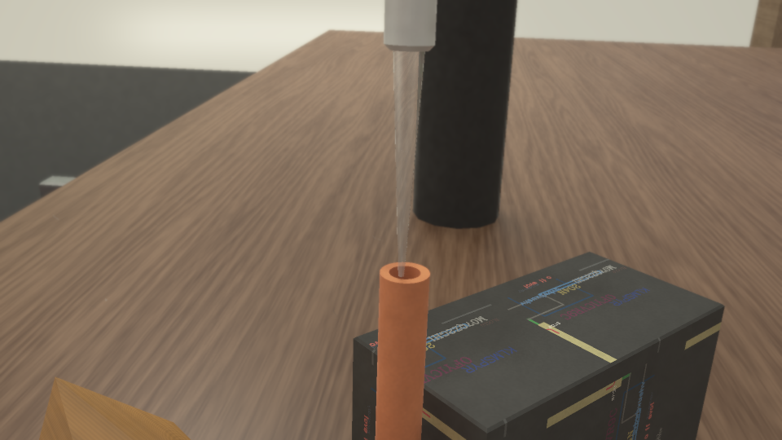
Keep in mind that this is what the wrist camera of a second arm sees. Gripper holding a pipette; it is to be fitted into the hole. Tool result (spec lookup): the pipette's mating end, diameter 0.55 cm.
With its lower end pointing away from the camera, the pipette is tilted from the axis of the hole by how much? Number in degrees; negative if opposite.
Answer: -4
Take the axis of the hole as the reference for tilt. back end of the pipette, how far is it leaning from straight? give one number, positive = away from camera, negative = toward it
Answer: +4°
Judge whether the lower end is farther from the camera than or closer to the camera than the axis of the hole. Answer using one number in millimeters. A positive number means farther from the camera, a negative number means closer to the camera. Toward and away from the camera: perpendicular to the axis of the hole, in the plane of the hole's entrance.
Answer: -3.1
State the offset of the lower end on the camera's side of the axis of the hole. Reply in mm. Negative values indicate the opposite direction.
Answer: 3.1
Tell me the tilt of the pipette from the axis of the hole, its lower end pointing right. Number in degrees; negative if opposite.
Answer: 0
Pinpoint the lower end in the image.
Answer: (401, 275)
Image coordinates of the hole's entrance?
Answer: (404, 272)
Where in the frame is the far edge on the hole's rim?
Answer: (405, 265)
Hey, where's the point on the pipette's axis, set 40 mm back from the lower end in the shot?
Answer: (408, 60)
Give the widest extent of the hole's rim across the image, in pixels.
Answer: 32 px
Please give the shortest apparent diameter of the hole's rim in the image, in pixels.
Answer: 13 px
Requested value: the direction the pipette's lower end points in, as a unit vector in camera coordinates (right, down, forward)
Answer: [-0.03, 0.96, 0.29]
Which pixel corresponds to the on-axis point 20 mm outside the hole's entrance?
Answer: (408, 173)
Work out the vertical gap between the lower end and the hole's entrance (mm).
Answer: 0.7 mm
